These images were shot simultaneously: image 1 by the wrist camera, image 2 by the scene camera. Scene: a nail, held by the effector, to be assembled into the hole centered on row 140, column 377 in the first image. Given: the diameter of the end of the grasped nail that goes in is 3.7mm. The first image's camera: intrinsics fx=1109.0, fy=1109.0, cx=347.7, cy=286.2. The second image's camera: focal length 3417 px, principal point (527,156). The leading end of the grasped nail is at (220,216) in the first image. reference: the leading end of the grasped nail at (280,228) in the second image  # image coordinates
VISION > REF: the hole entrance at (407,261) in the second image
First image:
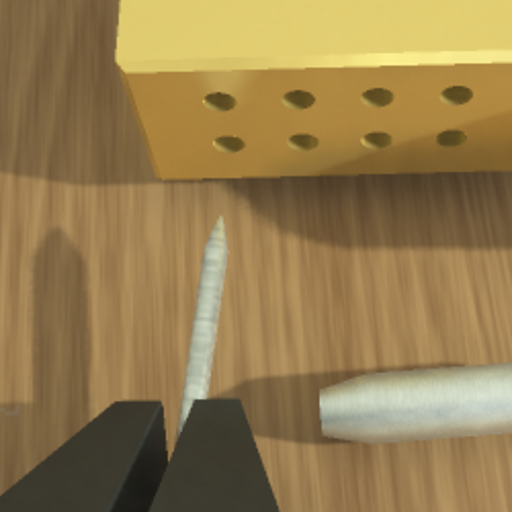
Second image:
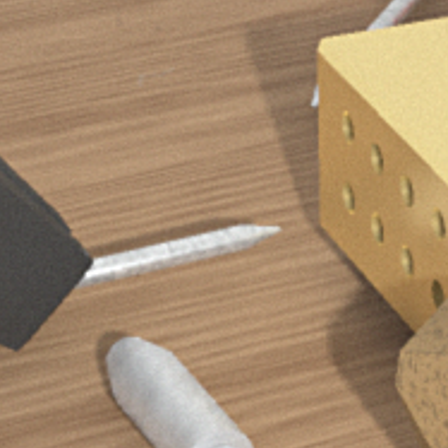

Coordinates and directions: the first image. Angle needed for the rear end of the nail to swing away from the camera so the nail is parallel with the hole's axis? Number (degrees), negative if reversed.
-7
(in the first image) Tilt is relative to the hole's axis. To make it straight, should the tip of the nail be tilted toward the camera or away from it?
The tip should be tilted 7° away from the camera.
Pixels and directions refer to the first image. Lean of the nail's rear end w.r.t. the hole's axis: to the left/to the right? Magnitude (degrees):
Left, 6°
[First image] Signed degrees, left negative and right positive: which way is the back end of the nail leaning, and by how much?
-6°
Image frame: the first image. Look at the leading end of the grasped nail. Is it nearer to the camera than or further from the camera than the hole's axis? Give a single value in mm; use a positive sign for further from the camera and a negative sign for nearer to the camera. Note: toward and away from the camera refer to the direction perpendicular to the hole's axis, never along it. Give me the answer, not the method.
5
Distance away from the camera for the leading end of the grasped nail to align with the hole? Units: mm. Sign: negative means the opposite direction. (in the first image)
-5
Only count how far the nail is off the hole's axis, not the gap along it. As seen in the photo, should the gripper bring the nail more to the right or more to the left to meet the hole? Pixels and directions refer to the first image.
It should bring it more to the right.
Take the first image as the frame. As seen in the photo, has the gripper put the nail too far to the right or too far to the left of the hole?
It has put it too far to the left.
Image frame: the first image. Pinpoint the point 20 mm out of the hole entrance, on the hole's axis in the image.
(381,259)
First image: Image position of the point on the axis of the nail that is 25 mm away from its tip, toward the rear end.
(197,377)
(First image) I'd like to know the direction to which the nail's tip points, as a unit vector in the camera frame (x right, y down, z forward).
[0.10, -0.94, 0.31]
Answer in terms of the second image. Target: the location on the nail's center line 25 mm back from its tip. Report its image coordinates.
(114,267)
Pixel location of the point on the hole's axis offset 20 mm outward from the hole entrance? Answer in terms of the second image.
(275,288)
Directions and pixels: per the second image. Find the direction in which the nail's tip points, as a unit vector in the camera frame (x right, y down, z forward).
[0.95, -0.22, 0.23]
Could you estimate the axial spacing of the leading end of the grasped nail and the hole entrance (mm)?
10 mm
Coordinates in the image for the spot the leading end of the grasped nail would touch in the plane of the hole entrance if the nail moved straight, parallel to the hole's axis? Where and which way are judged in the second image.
(345,216)
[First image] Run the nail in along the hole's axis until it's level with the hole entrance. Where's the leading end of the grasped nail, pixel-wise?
(222,157)
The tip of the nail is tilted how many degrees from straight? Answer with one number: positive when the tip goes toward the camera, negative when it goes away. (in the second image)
+9°
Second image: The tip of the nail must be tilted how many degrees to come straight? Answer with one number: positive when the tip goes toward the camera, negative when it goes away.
-9°
